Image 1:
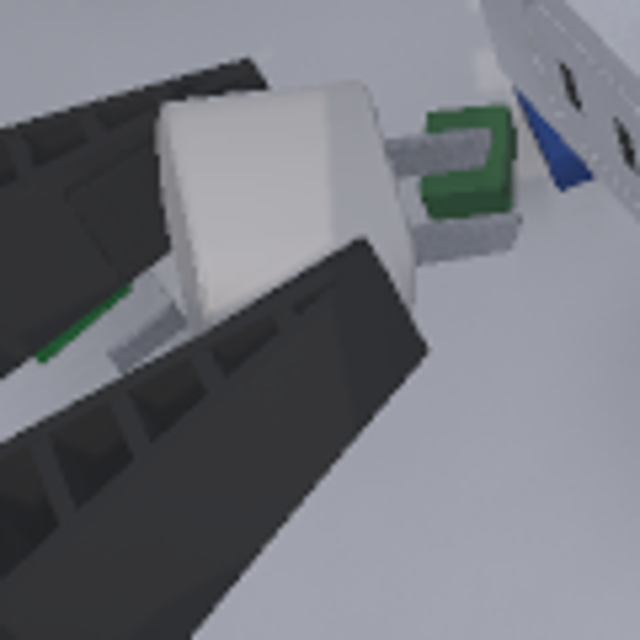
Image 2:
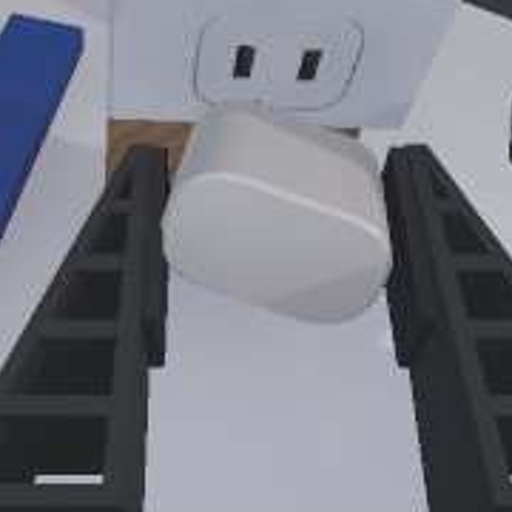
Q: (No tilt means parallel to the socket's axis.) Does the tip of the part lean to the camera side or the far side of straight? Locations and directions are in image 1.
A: It leans to the far side, by 8°.
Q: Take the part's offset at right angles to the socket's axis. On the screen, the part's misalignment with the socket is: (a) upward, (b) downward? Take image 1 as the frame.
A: (b) downward
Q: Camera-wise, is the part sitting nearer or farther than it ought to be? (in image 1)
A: farther
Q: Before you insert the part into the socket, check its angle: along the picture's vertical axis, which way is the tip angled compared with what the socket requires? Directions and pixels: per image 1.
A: Down
